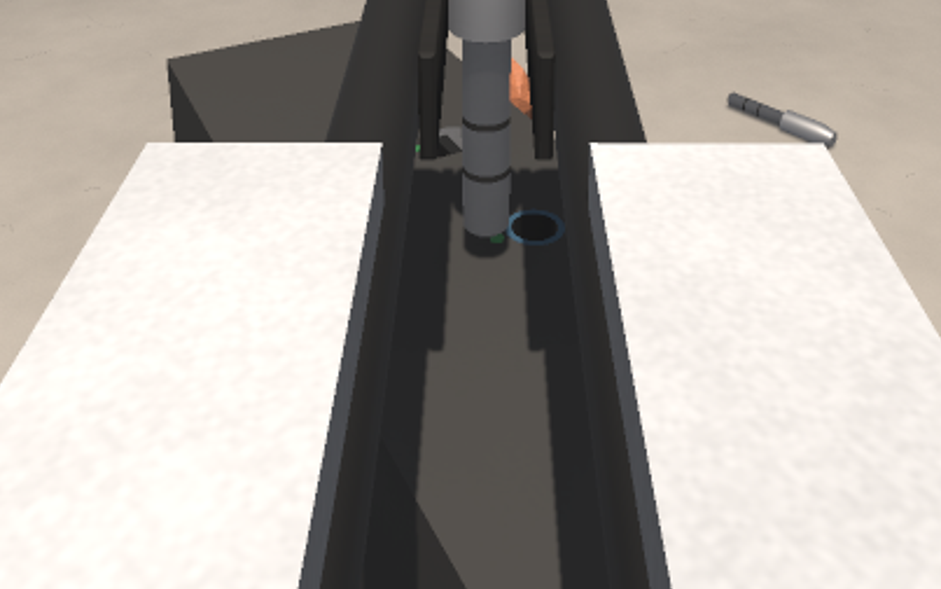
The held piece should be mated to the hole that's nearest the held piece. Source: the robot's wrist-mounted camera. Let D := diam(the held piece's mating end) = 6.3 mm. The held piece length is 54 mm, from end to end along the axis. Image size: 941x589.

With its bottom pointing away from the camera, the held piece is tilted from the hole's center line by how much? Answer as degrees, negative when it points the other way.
0
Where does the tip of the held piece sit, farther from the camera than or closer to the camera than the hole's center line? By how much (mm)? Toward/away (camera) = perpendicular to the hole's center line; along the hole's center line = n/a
closer, 6.1 mm
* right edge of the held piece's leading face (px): (502, 228)
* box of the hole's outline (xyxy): [511, 213, 558, 241]
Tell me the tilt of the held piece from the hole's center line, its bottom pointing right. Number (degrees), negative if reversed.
0
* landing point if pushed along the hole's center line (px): (486, 252)
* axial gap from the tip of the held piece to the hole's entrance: 3.8 mm
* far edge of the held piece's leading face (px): (486, 218)
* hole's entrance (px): (534, 227)
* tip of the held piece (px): (486, 228)
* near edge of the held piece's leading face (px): (485, 237)
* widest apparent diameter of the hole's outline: 47 px
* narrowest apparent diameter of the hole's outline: 27 px
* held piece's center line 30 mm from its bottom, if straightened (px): (486, 26)
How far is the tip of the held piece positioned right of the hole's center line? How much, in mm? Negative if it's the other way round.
-6.8
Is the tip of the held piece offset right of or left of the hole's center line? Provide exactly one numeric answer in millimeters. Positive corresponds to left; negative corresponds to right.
6.8
